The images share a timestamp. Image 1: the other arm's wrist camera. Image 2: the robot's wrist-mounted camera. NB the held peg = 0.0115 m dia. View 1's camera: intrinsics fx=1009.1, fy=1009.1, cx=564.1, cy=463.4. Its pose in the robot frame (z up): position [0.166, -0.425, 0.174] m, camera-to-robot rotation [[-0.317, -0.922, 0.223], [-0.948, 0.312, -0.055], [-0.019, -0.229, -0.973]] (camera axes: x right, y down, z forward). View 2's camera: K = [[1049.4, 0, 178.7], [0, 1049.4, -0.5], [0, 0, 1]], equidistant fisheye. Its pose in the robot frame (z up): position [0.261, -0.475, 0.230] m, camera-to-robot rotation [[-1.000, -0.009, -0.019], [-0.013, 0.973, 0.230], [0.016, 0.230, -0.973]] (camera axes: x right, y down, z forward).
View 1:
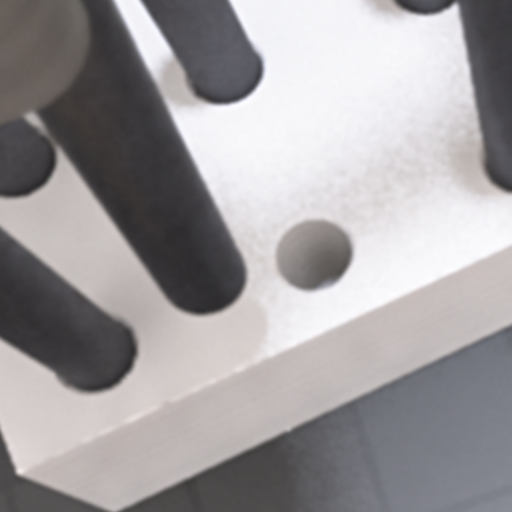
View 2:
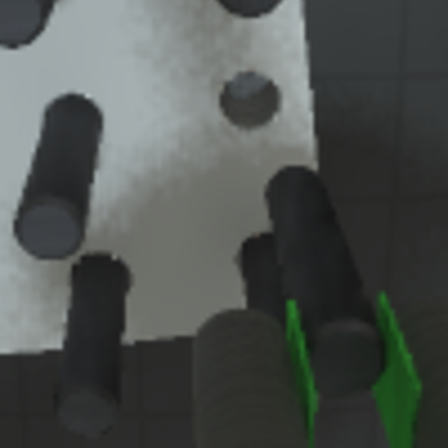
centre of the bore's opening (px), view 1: [312, 252]
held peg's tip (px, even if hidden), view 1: [206, 280]
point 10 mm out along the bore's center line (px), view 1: [294, 222]
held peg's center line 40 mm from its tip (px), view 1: [94, 92]
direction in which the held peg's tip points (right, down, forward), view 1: [-0.06, 0.29, 0.96]
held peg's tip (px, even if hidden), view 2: [294, 192]
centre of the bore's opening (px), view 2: [249, 102]
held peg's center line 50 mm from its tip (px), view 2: [326, 297]
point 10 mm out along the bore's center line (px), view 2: [254, 118]
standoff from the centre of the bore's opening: 15.8 mm
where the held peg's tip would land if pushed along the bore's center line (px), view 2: [285, 161]
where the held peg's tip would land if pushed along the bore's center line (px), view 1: [244, 323]
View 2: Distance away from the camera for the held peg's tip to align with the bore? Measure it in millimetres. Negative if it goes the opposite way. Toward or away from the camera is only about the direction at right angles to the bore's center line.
-14.5
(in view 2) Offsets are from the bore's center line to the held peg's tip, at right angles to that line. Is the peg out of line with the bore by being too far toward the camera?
No
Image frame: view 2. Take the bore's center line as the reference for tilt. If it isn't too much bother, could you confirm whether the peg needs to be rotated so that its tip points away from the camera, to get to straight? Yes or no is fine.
No
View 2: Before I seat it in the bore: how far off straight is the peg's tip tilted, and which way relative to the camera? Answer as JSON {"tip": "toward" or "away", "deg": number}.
{"tip": "away", "deg": 6}
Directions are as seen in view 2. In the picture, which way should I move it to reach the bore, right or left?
left
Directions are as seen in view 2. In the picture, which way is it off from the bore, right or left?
right
